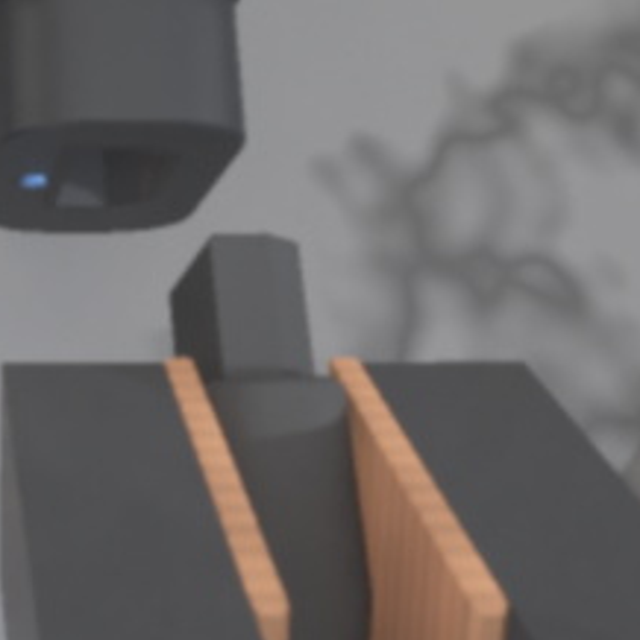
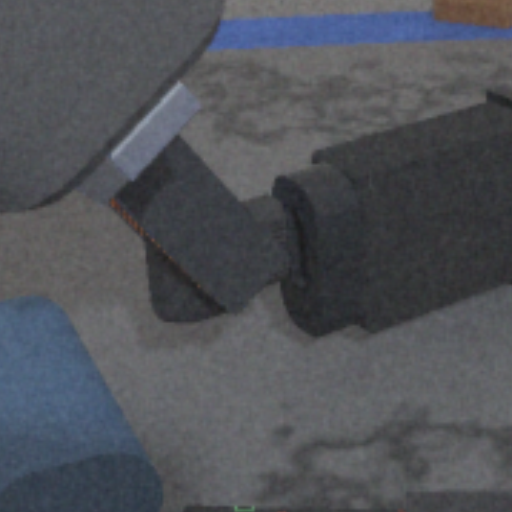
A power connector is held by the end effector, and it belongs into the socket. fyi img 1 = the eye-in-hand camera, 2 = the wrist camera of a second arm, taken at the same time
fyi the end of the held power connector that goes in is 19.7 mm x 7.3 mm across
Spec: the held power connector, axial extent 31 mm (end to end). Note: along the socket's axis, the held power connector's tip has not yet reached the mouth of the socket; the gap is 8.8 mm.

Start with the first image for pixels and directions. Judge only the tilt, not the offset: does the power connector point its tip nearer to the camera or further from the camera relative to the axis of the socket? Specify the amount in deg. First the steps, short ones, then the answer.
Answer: If it were straight, the power connector would be seen about 79° from end-on
It's seen about 78° from end-on
Its tail end leans 79 - 78 = 1° nearer to the camera, so its tip points further from the camera
=> 1° further

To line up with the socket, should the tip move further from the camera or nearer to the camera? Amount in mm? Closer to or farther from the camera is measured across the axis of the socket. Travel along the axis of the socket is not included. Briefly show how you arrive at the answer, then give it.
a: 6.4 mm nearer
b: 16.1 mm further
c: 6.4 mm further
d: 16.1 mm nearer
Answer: The first image: tip at (232, 262), socket at (110, 178)
The second image: tip at (279, 239), socket at (297, 248)
Let g be the gap along the axis, d the offset away from the first image's camera, and s the offset to the right in the first image
s ≈ 9.5 mm
In the first image it looks 6.9 mm out along the axis: 0.97 g + 0.24 d - 0.01 s = 6.9
In the second image it looks -3.1 mm across the axis (down is positive): 0.95 d + 0.31 s = -3.1
Solving: g = 8.8 mm, d = -6.4 mm
=> c

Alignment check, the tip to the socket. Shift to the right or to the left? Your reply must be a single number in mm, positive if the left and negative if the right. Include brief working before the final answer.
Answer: Tip at (232, 262), socket at (110, 178)
Gap along the axis ≈ 8.8 mm
Pushed straight in, it lands at (224, 155)
Its miss has a component of 115.2 px to the right
Scale that way ≈ 12.1 px/mm
Offset = 115.2 / 12.1 = 9.5 mm
=> 9.5

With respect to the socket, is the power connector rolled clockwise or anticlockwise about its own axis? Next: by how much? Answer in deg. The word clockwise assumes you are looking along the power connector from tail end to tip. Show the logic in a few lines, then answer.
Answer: Across its tip, its midline runs from (187, 264) to (278, 261)
Matched to the socket, that would run from (187, 264) to (278, 261)
So it's rolled about 0°
=> 0°
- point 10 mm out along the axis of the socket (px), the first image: (116, 296)
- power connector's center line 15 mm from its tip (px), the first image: (254, 460)
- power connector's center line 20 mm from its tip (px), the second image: (201, 262)
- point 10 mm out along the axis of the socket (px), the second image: (260, 260)
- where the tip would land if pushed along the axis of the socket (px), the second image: (313, 228)

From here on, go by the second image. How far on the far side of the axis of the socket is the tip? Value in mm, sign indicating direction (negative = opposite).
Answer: -11.0

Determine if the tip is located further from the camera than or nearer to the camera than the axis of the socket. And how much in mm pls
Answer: 11.0 mm nearer
